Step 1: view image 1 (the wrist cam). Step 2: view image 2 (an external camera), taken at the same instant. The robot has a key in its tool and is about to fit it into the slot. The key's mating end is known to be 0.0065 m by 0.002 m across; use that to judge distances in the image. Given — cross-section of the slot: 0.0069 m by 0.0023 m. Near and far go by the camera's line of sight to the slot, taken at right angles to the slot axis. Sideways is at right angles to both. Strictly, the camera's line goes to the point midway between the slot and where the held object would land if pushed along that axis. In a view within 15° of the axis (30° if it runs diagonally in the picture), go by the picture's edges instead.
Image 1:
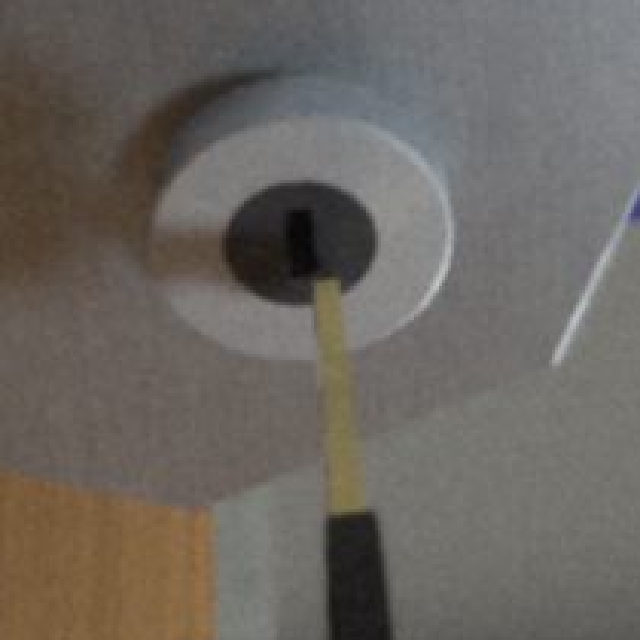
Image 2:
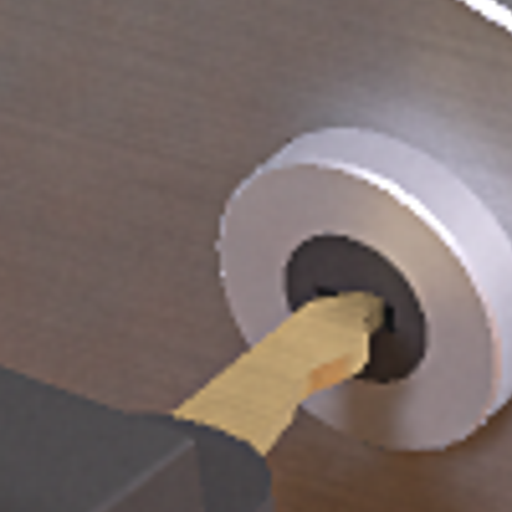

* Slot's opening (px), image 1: [300, 244]
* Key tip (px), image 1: [324, 281]
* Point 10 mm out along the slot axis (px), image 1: [299, 351]
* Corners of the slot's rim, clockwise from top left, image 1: [282, 210], [312, 208], [318, 276], [289, 279]
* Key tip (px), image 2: [370, 306]
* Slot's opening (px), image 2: [355, 308]
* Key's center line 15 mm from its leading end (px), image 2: [254, 403]
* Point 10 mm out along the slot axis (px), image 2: [276, 378]
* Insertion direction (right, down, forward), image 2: [0.45, -0.47, 0.76]
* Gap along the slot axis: 0.1 cm
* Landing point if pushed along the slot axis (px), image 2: [382, 297]
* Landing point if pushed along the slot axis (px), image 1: [323, 267]

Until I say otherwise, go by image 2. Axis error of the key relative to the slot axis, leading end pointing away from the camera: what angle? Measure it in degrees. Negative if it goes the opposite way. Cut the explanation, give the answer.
4

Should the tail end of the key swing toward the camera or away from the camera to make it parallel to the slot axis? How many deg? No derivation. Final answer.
4 deg away

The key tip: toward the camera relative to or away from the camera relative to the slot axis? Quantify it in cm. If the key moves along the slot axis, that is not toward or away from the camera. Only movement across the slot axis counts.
0.3 cm toward

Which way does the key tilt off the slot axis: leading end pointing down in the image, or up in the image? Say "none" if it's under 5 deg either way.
none

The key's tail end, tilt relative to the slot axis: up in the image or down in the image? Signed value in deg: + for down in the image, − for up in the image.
-1

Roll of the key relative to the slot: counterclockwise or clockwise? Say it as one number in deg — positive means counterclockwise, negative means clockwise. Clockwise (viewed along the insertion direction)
-3
